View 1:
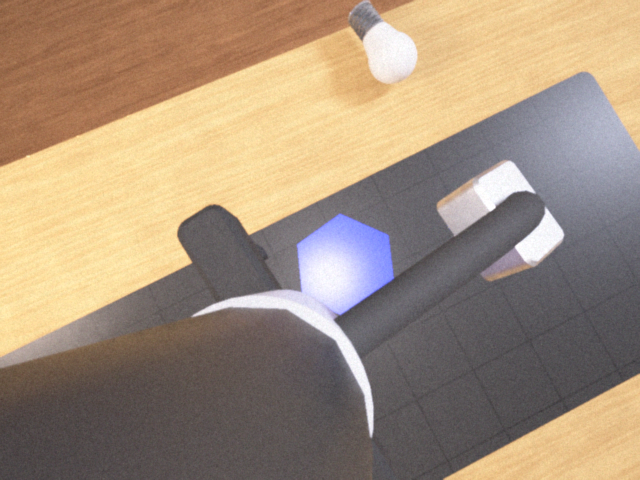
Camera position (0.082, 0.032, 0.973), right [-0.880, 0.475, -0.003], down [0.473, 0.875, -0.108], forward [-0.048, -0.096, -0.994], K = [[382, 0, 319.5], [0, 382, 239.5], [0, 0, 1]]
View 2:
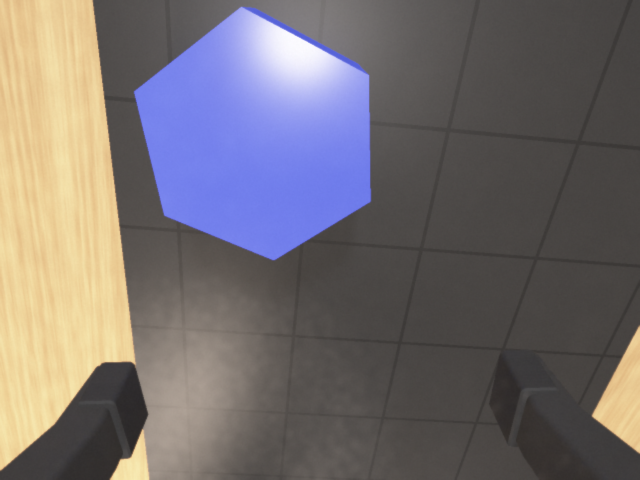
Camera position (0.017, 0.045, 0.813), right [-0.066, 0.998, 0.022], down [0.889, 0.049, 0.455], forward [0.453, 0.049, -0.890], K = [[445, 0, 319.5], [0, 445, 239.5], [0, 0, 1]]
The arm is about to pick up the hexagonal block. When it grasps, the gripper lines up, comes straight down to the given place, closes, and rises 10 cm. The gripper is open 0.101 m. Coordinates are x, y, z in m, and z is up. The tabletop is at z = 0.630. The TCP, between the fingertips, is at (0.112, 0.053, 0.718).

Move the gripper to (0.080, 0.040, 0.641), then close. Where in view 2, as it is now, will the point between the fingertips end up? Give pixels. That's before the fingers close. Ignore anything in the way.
(288, 184)

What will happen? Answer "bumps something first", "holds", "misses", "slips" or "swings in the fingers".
holds

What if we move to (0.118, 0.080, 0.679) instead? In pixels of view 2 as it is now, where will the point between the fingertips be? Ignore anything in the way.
(386, 321)

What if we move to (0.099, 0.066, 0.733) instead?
(375, 394)

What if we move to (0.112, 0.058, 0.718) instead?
(334, 384)

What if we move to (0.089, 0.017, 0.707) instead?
(193, 293)
